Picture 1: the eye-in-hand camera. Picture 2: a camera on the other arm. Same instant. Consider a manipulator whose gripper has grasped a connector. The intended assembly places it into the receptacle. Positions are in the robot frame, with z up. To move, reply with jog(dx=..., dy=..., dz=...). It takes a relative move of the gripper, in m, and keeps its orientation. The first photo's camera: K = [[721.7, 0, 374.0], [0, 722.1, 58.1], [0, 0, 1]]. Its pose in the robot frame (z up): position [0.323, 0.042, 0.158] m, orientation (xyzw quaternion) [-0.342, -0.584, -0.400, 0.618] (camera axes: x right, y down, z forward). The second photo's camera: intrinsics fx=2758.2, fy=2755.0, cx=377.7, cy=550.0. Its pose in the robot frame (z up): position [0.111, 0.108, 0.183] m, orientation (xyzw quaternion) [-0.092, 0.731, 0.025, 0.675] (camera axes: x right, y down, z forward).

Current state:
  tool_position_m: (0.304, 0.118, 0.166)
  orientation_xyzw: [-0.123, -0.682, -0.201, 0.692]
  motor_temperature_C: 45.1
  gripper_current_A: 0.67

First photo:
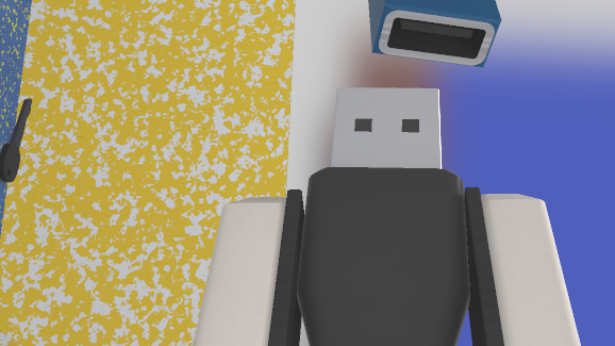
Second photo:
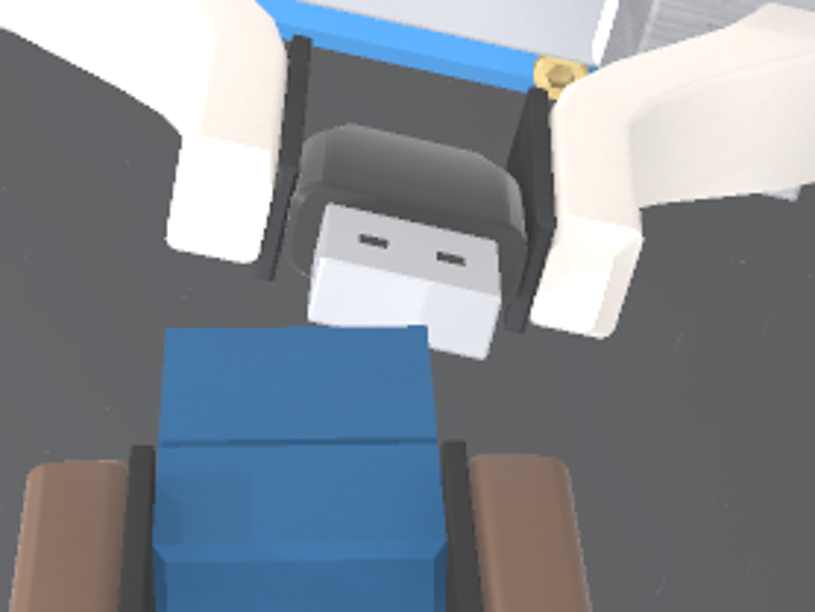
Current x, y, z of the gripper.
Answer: (0.304, 0.118, 0.166)

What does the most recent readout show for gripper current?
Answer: 0.67 A
